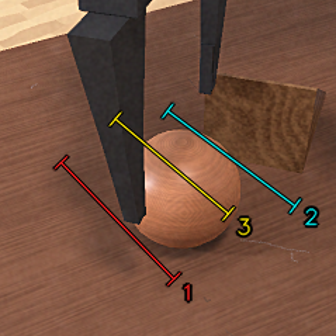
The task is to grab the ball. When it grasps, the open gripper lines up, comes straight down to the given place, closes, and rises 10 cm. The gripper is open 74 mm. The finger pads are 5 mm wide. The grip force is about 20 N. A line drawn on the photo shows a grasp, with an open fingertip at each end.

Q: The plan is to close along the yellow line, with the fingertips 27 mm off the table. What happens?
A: It's held firmly, and lifts cleanly.
